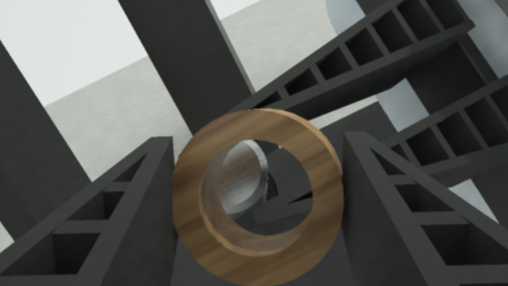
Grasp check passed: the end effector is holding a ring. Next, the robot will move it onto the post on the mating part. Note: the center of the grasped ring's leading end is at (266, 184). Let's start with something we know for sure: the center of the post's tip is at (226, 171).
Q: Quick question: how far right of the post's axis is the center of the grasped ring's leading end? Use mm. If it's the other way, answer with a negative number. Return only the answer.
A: +7
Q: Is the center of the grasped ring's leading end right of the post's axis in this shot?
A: yes
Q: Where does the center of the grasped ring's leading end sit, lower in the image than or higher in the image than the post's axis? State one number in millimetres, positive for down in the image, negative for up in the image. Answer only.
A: +4
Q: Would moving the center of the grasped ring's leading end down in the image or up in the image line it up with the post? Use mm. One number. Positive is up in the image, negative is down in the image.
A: +4
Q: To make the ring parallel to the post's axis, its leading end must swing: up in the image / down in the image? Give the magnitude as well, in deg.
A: down, 14°
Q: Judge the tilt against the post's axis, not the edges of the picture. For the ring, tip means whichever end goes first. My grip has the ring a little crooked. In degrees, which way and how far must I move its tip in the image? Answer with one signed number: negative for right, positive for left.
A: 8°
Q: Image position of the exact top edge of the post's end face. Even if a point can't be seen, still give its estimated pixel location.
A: (227, 137)
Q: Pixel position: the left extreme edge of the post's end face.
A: (193, 171)
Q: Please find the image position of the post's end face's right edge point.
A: (260, 171)
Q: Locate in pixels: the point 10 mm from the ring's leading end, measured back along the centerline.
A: (257, 195)
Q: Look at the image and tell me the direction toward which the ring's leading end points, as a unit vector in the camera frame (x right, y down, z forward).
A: [0.15, 0.04, 0.99]
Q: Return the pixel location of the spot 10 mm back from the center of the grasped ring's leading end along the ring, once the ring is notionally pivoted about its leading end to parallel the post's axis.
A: (267, 176)
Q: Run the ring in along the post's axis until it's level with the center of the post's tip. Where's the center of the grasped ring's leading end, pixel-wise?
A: (266, 192)
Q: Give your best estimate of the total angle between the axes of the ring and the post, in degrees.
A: 16°
